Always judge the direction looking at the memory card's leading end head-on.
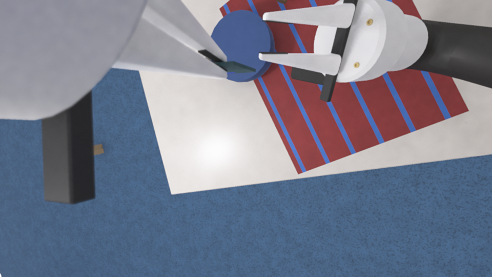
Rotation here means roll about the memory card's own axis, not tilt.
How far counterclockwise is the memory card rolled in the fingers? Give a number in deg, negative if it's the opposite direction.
+4
